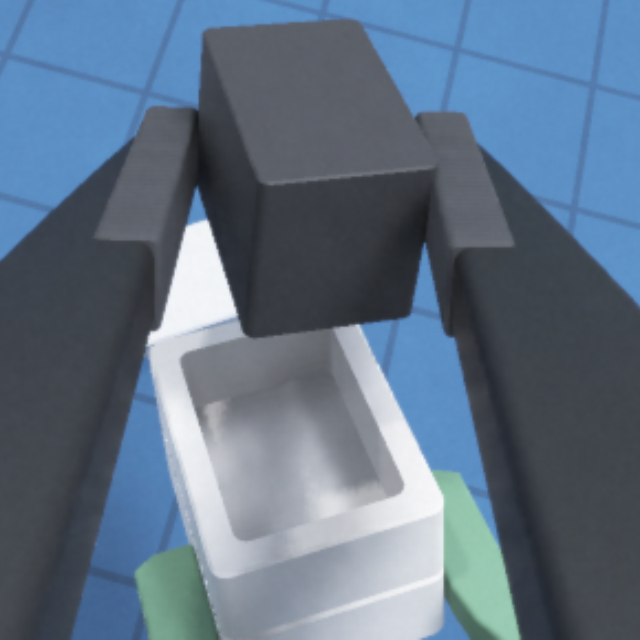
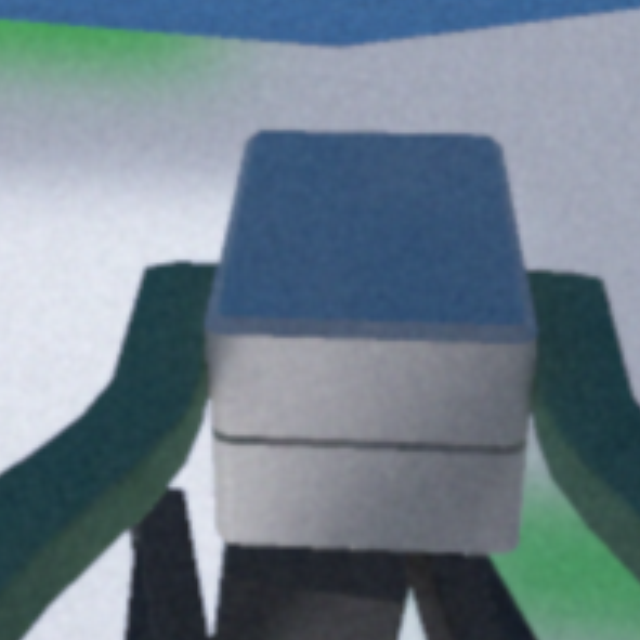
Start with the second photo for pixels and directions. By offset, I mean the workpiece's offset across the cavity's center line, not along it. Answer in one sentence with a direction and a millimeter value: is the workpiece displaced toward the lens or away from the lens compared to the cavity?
It is displaced 9.5 mm away from the lens.
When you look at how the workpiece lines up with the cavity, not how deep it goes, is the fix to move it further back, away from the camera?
No
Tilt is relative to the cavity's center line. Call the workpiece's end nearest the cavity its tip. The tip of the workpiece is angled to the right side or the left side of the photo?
It is angled to the right side.
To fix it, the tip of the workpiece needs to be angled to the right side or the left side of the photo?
It needs to be angled to the left side.
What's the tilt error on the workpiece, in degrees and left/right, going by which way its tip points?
8.4° right
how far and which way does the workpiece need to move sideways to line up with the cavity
5.3 mm right
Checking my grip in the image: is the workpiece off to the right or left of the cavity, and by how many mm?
Left, 5.3 mm
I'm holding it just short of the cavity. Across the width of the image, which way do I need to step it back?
To the right.
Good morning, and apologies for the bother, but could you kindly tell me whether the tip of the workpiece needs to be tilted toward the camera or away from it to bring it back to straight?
Toward
